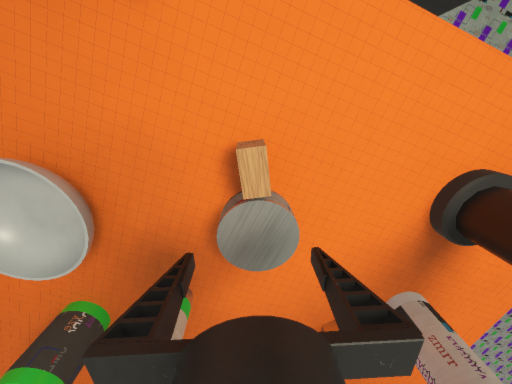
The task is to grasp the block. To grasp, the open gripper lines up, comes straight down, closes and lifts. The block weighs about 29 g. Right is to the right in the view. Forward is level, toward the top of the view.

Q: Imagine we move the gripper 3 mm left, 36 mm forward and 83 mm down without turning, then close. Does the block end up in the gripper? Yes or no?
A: Yes

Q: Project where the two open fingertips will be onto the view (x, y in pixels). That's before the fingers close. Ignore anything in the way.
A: [206, 176] and [288, 173]

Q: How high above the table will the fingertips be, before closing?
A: 14 mm

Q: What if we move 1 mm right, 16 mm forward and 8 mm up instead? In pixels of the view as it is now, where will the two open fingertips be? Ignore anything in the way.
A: [189, 247] and [317, 241]

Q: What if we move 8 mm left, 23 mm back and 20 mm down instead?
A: [193, 266] and [292, 261]

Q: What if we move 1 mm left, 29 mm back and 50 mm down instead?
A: [208, 249] and [292, 246]

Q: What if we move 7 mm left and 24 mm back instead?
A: [188, 286] and [298, 281]
